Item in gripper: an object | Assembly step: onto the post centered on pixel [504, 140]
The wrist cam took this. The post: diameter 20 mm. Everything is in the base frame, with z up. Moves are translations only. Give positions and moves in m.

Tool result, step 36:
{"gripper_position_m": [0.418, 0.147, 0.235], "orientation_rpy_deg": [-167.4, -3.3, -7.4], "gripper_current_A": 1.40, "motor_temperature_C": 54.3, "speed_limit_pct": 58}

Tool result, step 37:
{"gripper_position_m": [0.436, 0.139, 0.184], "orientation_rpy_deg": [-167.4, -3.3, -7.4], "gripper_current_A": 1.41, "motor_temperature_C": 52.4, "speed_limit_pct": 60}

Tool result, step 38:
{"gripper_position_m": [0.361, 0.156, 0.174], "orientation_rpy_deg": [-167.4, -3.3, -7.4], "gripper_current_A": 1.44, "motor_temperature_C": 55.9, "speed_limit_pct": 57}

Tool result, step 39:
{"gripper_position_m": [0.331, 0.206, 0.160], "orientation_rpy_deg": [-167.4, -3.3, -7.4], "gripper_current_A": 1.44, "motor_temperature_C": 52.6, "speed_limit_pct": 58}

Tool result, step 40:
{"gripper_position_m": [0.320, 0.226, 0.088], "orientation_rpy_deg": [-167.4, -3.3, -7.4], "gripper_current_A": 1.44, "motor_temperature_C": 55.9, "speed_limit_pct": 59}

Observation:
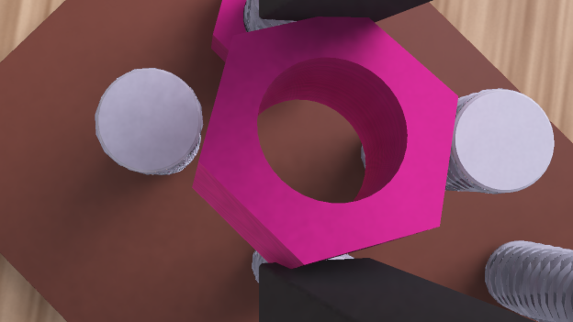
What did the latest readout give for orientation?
[-167.4, -3.3, -7.4]
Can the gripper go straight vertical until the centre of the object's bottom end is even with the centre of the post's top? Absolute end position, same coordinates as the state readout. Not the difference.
[0.320, 0.226, 0.075]
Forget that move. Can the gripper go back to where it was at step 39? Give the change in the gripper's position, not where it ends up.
[0.011, -0.020, 0.072]
